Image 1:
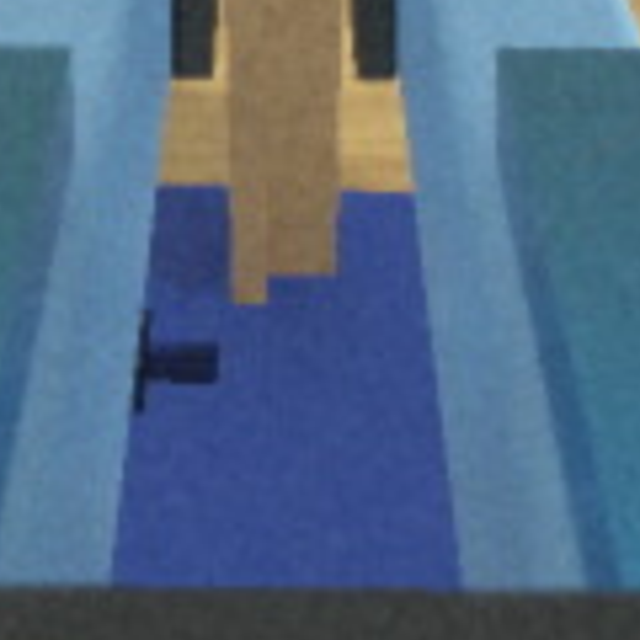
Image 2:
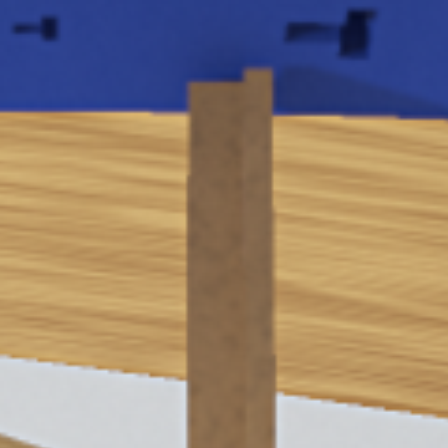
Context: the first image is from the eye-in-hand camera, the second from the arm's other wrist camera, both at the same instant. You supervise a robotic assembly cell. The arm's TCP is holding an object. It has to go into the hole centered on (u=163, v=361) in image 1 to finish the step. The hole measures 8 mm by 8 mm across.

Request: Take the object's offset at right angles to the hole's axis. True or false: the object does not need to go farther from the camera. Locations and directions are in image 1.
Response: True

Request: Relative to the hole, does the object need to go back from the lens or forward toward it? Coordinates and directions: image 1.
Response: Forward toward the lens, 6.7 mm.

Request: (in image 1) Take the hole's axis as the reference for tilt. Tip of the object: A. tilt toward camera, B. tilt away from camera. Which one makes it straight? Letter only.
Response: B

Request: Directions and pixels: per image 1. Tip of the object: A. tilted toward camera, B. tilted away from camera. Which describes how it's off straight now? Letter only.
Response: A

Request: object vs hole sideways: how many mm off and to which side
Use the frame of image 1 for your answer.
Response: 9.3 mm, right

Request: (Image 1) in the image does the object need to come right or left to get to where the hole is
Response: left
